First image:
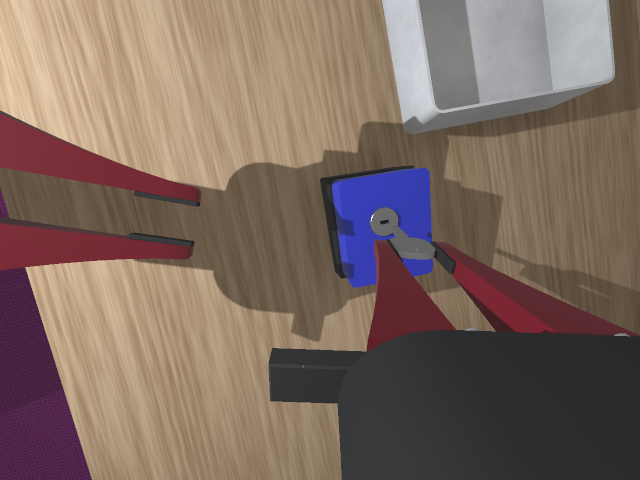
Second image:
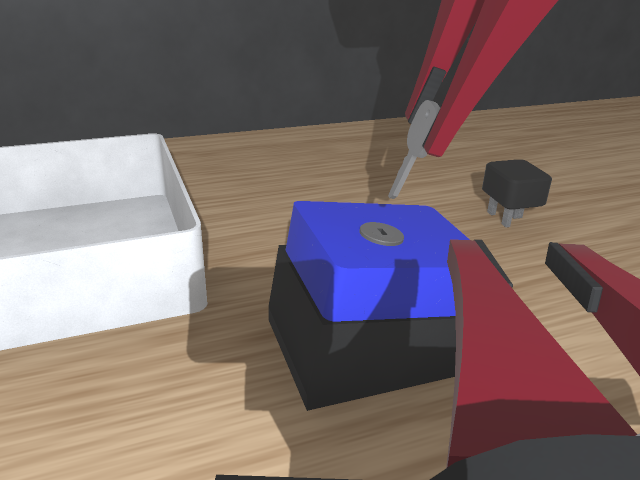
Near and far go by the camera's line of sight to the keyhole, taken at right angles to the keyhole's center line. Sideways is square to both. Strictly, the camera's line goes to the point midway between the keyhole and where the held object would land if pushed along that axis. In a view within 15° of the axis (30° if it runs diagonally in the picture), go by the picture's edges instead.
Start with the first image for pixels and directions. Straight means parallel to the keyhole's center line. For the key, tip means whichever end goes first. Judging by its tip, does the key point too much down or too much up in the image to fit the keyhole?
up
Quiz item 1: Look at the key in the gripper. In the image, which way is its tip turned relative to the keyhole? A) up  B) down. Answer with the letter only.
A
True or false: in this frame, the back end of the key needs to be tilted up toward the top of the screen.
True
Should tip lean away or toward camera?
toward
